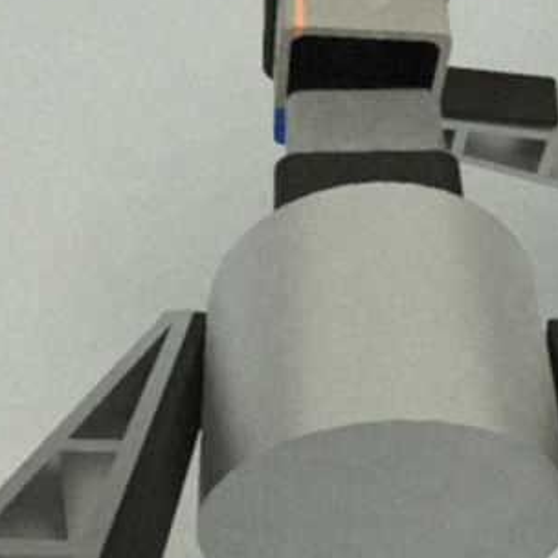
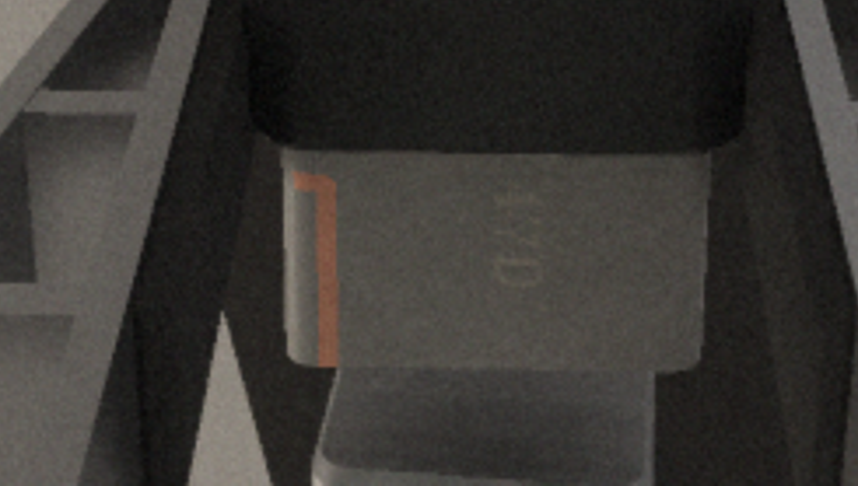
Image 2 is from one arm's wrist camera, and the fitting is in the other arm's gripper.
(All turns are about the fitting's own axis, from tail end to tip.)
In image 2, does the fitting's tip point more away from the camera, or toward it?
toward

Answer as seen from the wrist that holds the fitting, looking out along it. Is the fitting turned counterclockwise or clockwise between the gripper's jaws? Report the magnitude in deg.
clockwise, 2°
